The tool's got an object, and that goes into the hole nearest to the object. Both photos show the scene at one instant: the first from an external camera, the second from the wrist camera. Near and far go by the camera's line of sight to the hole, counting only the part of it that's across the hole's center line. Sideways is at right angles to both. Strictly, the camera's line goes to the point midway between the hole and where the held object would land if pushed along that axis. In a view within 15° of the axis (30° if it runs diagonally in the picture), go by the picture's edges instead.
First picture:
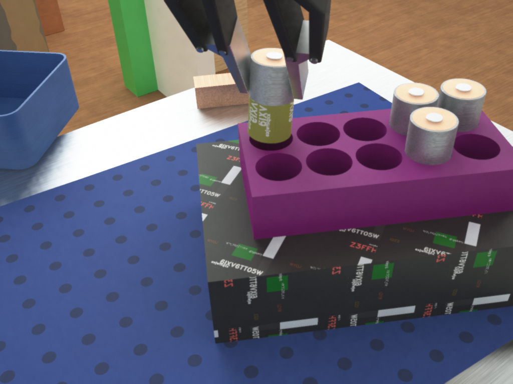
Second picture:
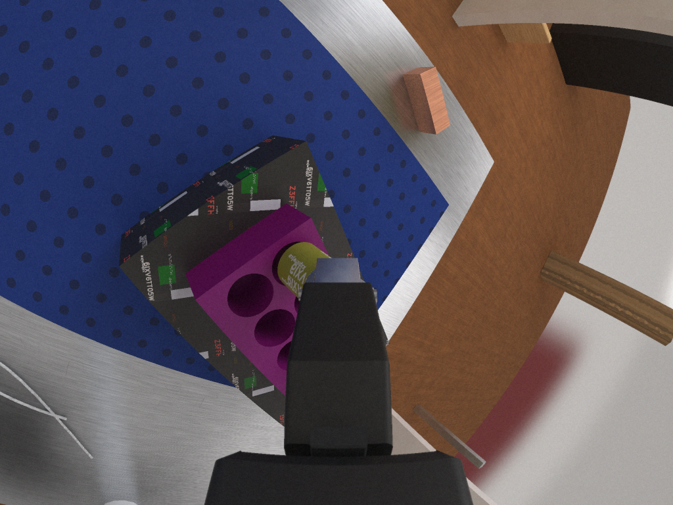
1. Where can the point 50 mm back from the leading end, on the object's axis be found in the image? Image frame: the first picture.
(273, 71)

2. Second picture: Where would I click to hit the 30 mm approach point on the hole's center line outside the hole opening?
(315, 283)

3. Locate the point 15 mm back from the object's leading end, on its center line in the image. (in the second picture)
(310, 274)

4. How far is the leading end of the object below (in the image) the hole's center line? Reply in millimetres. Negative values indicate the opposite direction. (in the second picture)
-2

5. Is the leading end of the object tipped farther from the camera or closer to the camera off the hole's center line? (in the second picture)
Closer

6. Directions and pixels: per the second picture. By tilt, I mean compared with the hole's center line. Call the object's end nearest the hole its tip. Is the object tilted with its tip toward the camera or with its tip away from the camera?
It's tilted 5° with its tip toward the camera.

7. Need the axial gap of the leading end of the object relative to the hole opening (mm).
4 mm

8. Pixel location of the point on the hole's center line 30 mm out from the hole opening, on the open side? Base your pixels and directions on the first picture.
(270, 104)

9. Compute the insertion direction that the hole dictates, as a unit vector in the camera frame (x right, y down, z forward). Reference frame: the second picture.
[-0.54, -0.37, 0.76]

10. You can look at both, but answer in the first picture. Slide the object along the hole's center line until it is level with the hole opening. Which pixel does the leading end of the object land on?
(269, 136)

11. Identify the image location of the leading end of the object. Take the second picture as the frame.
(298, 264)

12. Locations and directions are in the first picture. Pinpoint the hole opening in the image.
(271, 138)

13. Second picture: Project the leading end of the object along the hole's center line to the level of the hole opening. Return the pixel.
(296, 261)

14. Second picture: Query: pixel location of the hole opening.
(294, 264)

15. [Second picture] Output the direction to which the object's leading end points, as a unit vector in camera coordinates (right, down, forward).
[-0.59, -0.40, 0.70]

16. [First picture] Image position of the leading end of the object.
(269, 132)

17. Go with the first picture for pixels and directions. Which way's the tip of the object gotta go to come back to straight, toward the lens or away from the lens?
Away

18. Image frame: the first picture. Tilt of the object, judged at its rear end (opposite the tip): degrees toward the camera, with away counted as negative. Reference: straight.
-2°
